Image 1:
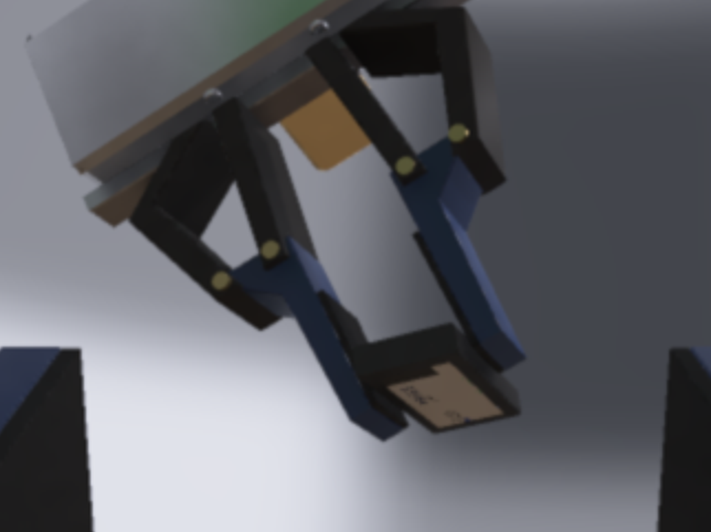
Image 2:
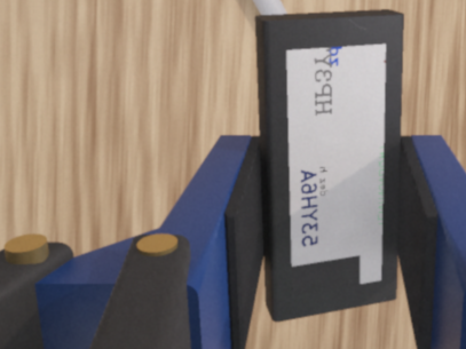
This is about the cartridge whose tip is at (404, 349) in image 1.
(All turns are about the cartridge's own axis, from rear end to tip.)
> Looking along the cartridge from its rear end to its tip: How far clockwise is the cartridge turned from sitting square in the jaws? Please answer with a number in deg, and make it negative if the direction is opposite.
-18
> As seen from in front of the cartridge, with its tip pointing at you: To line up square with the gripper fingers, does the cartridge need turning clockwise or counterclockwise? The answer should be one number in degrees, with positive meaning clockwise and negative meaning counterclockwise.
-18
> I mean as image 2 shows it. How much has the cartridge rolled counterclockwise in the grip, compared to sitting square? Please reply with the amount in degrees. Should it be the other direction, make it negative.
18
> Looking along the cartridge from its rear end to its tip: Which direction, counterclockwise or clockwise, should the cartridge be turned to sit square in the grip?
clockwise
